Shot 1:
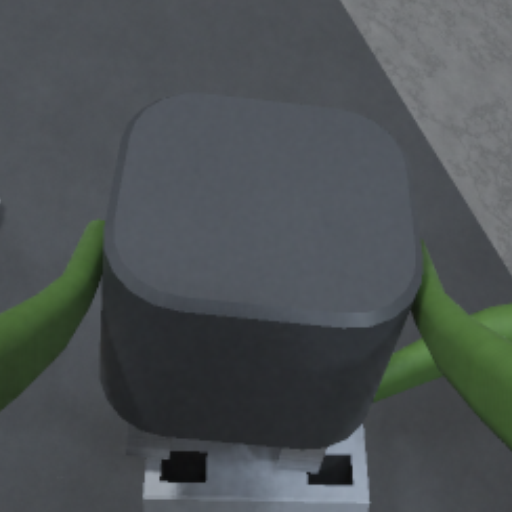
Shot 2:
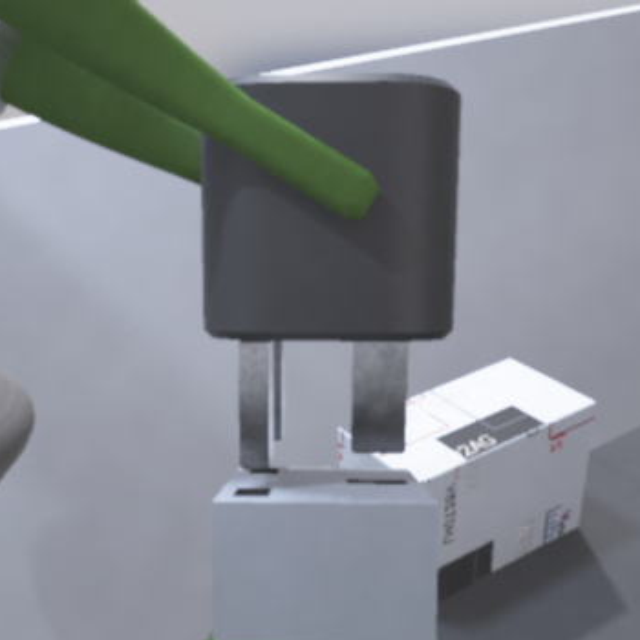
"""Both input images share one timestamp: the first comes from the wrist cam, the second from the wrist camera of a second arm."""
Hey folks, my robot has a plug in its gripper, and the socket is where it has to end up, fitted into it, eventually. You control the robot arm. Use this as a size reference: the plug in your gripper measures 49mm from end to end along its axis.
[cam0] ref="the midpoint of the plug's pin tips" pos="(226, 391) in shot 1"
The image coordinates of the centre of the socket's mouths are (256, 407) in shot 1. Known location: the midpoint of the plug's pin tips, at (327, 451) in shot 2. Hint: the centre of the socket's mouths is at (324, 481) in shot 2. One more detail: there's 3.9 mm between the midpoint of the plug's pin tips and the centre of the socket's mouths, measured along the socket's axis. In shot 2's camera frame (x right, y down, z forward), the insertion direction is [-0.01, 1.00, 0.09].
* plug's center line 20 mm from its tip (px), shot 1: (241, 321)
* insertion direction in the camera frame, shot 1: [-0.03, 0.77, 0.64]
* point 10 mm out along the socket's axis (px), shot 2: (325, 412)
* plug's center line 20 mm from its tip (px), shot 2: (328, 316)
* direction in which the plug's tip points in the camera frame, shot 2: [0.00, 0.98, 0.18]
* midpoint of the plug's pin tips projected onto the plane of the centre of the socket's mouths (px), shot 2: (327, 476)
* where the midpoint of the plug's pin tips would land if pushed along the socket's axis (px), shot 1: (226, 403)
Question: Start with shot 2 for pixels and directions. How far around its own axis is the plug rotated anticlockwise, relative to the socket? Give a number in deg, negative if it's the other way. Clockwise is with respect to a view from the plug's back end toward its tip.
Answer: -2
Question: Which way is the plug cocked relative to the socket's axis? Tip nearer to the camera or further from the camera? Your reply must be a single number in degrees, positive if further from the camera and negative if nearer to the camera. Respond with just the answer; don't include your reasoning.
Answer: 5
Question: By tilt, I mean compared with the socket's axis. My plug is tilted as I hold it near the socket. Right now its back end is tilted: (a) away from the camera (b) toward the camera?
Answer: b
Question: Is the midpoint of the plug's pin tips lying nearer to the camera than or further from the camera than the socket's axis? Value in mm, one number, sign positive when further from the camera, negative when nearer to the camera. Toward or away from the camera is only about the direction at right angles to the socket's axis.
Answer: 4.9
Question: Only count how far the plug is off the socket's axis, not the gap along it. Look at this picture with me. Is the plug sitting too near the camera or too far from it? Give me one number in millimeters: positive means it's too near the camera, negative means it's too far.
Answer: -4.9 mm
